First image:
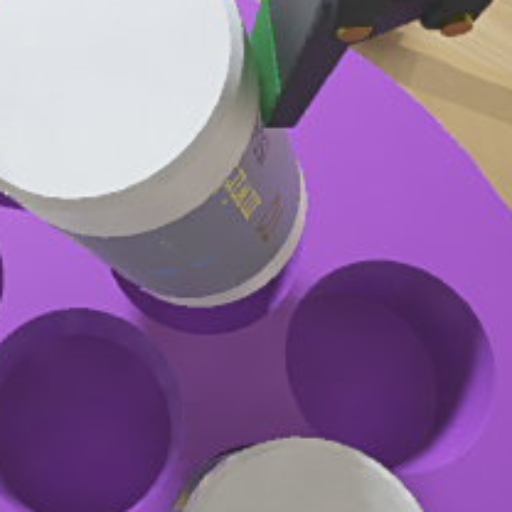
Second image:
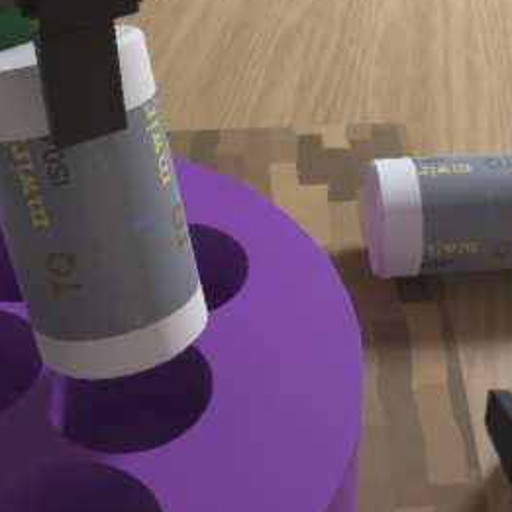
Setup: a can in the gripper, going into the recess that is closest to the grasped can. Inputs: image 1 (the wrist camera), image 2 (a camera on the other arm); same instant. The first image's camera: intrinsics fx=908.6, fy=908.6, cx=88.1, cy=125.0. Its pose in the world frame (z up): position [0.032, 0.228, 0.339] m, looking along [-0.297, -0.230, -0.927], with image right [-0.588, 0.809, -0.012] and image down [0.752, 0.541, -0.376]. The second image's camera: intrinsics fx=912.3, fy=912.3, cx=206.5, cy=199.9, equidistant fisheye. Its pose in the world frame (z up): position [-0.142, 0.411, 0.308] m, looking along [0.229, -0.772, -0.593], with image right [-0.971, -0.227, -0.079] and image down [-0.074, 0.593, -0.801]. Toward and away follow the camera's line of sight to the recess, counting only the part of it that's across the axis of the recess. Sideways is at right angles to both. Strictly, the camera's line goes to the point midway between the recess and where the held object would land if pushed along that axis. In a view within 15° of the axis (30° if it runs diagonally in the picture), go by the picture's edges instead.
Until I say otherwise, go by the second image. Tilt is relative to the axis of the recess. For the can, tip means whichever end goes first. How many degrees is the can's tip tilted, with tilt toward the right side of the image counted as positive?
4°
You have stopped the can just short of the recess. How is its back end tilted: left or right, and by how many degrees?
Left, 4°
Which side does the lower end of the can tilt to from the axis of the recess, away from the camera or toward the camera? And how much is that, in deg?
Toward, 18 degrees
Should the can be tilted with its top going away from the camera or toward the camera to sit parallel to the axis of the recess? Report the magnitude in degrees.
Toward, 18 degrees
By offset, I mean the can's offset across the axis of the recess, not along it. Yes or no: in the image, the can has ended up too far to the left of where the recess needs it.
No
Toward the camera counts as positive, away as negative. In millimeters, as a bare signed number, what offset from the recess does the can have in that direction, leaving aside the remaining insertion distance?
-2.7
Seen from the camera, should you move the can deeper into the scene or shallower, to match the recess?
Shallower
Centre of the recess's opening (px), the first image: [202, 234]
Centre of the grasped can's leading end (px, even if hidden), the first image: [202, 204]
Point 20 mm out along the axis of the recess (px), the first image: [209, 216]
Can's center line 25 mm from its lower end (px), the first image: [181, 178]
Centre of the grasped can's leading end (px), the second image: [124, 336]
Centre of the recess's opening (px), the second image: [128, 387]
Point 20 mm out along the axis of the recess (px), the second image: [120, 348]
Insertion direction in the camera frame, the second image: [0.08, 0.80, 0.59]
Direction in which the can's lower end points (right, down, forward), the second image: [0.20, 0.92, 0.33]
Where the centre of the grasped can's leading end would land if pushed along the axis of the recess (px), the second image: [133, 380]
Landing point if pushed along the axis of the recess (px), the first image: [194, 226]
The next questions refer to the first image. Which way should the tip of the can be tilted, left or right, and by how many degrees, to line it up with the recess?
Left, 17 degrees
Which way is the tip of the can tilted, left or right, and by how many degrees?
Right, 17 degrees
